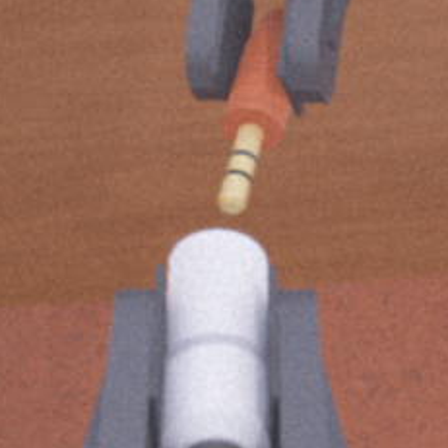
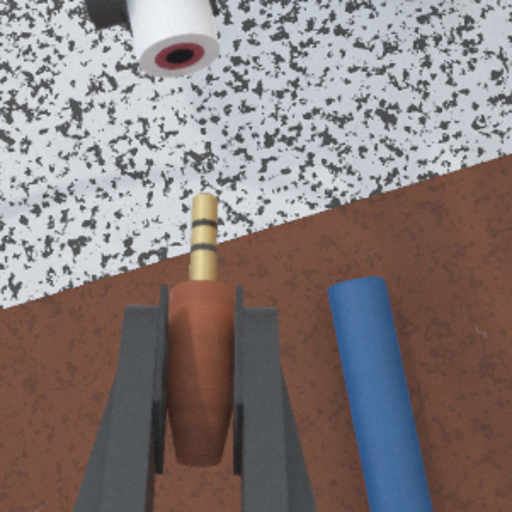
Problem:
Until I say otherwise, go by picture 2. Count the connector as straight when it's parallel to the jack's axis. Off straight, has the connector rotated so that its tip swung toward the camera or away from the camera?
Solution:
Away from the camera

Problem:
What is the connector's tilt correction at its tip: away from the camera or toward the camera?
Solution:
The tip needs 6° toward the camera.

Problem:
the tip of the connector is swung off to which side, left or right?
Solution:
right

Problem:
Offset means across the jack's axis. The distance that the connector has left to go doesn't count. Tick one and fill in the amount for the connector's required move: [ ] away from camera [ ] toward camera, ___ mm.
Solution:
Toward camera, 7.7 mm

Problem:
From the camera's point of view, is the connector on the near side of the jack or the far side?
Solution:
The far side.

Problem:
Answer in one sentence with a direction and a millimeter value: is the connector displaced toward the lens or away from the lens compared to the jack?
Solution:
It is displaced 7.7 mm away from the lens.
